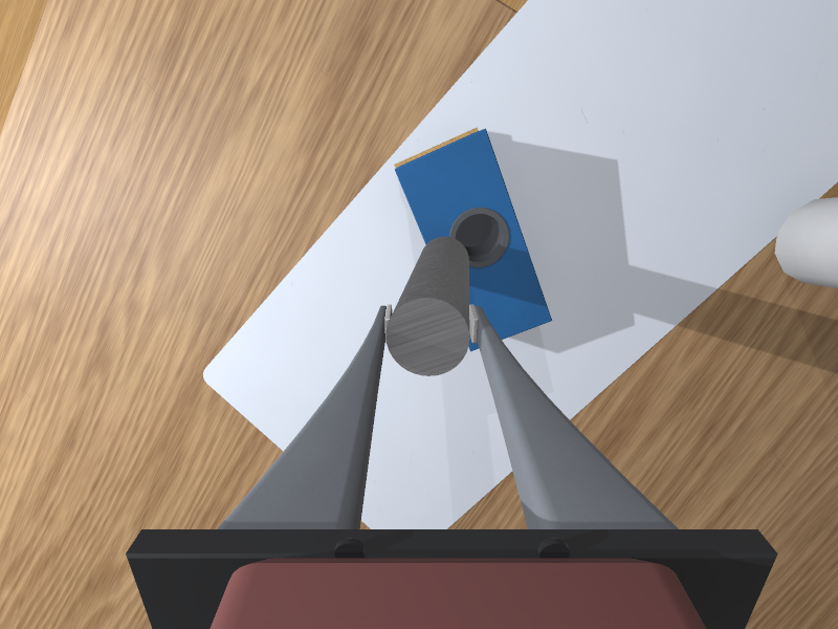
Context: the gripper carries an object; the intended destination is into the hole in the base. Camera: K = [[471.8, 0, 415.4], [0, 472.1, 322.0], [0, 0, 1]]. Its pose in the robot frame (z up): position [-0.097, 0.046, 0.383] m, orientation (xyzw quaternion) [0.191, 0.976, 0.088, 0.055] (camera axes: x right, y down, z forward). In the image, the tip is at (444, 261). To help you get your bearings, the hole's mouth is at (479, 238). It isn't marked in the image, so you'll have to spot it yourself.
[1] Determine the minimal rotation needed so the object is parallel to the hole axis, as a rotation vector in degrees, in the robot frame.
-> [-2, -5, 1]

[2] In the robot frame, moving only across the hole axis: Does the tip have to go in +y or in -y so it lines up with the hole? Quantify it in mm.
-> -y, 1.8 mm

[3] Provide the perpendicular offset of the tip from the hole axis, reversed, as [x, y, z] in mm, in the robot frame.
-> [-25.5, -1.8, 0.3]

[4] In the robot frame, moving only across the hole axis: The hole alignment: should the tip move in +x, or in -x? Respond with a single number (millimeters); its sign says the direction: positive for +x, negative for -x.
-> -25.5

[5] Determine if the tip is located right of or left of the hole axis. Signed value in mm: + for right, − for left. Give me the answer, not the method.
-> -22.8

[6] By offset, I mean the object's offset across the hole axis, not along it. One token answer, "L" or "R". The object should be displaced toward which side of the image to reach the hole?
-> R

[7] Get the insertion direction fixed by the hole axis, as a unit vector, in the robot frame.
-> [0.00, -0.17, -0.99]

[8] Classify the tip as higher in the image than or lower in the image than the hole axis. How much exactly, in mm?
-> Lower, 11.6 mm

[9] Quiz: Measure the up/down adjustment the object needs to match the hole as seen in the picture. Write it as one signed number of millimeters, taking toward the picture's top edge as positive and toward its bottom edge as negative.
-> +11.6 mm

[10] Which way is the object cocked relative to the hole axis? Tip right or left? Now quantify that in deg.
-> Right, 5°

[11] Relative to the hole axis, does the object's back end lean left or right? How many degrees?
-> Left, 5°
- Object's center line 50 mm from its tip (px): (439, 281)
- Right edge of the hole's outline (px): (503, 238)
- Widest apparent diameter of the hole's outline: 49 px
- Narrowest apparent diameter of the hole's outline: 47 px
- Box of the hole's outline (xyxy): [455, 213, 503, 262]
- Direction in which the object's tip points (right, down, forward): [0.10, -0.33, 0.94]

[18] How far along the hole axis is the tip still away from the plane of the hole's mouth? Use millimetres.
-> Unclear when looking along the axis: roughly 0 to 32 mm. A side view would settle it.
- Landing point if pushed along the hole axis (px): (443, 256)
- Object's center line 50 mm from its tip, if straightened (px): (448, 281)
